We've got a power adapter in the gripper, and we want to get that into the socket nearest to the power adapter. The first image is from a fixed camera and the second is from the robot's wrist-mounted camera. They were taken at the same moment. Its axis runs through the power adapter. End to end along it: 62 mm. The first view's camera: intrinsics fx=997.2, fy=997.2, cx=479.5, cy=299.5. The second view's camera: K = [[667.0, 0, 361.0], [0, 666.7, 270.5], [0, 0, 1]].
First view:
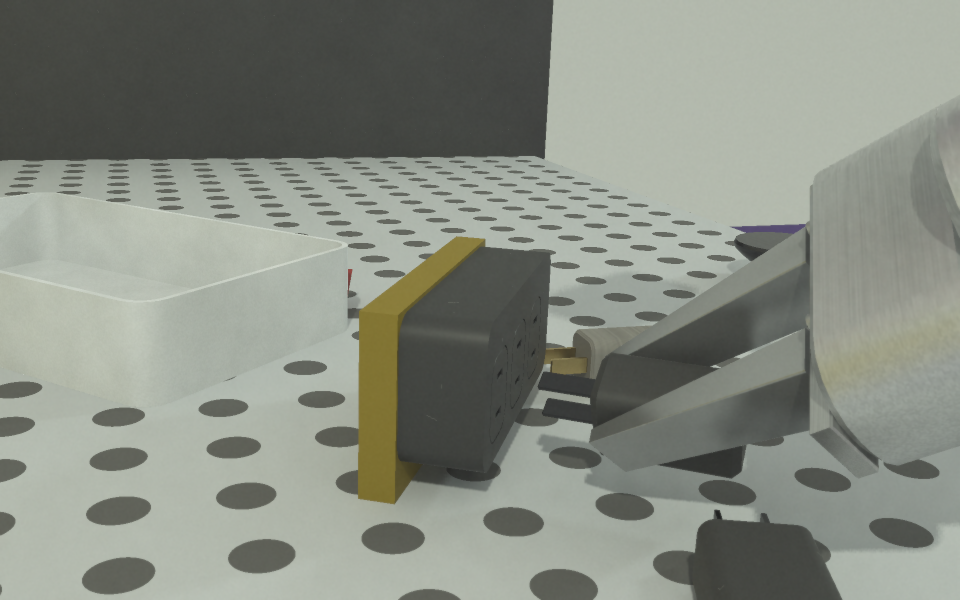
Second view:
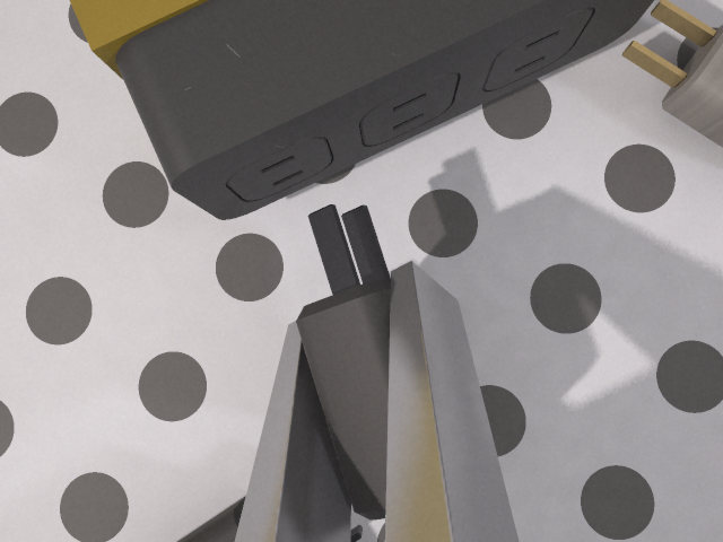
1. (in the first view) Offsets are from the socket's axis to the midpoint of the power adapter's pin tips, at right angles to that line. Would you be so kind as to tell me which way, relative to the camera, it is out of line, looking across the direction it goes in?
Away from the camera
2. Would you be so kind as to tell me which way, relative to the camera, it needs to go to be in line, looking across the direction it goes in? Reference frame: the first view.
Toward the camera
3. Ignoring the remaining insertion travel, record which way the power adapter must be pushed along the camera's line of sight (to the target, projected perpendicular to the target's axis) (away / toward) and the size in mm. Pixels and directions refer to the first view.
Toward, 7.2 mm
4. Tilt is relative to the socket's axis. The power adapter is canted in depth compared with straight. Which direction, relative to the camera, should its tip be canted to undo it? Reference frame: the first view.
Toward the camera
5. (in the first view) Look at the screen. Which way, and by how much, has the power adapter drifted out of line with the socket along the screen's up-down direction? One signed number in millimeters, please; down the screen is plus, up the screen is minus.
-1.8 mm
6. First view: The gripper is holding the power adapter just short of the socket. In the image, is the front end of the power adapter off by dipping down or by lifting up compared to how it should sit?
up
